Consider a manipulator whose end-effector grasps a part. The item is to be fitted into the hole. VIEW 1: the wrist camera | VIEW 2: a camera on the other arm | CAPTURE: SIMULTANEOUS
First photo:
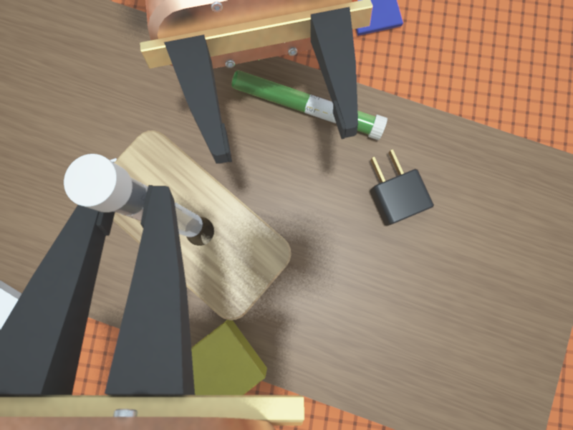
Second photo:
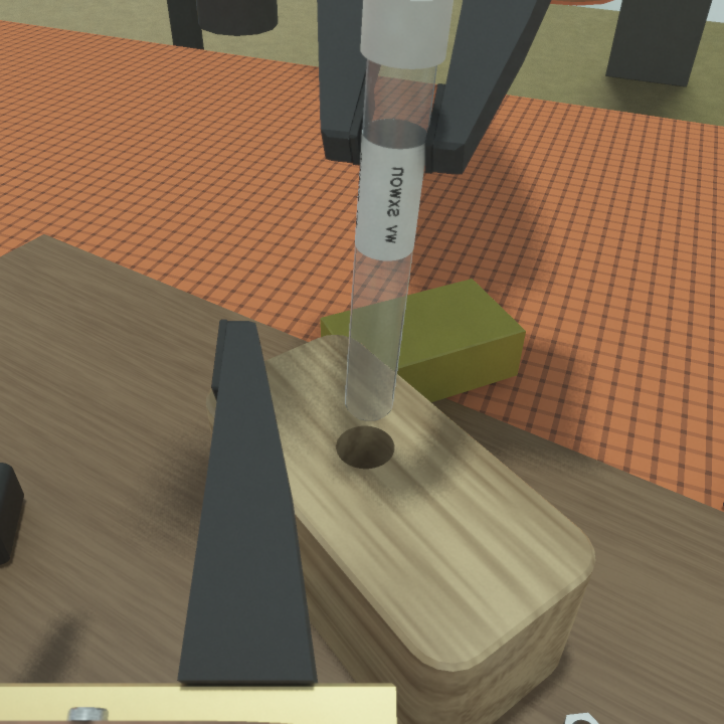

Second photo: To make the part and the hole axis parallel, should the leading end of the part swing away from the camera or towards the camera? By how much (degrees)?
3° towards
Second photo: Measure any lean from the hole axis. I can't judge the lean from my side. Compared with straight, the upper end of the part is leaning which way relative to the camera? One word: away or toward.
toward
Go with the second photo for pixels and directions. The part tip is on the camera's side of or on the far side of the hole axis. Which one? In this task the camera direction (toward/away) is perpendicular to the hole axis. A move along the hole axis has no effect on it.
camera's side
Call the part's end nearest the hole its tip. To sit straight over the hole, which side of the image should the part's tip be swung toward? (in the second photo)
Right
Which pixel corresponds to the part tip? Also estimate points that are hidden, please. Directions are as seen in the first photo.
(190, 225)
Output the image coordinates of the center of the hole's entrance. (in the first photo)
(199, 231)
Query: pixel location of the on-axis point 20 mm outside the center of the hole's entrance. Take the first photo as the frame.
(191, 228)
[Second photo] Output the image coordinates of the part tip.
(368, 404)
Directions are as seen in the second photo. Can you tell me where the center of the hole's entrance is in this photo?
(365, 446)
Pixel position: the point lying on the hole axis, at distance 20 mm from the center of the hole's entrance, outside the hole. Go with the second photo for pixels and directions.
(366, 391)
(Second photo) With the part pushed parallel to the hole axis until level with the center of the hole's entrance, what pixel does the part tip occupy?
(367, 452)
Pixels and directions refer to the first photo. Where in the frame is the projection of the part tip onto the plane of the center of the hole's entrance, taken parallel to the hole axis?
(198, 227)
